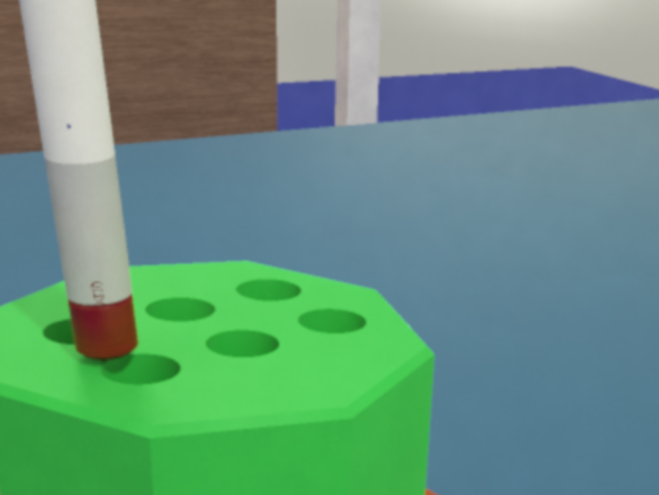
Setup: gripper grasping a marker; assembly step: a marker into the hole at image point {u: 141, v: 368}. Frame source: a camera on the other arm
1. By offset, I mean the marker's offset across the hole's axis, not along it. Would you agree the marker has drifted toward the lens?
No
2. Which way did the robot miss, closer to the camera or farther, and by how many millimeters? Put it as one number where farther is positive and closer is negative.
+5 mm
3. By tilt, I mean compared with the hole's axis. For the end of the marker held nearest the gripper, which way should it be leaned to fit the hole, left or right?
right
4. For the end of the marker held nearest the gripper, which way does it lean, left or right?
left
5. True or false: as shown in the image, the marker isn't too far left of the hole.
False
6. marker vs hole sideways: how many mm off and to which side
6 mm, left
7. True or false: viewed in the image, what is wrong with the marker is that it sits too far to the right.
False
